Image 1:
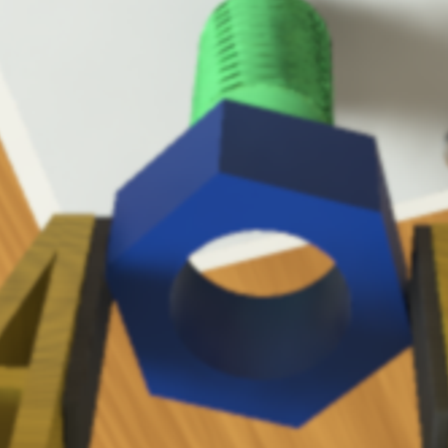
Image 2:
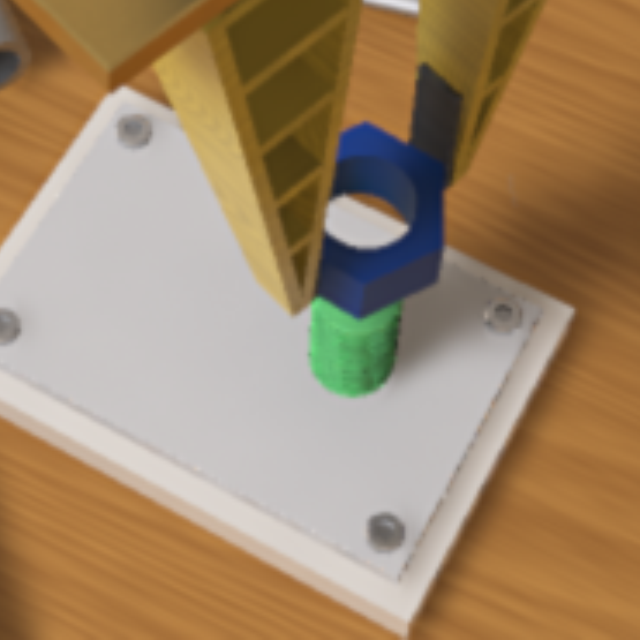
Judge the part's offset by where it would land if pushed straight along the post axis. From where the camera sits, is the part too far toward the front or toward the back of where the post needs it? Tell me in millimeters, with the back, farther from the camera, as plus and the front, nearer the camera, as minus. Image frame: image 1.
-1 mm

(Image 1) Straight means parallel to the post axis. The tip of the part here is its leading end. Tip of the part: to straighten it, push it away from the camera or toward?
Away
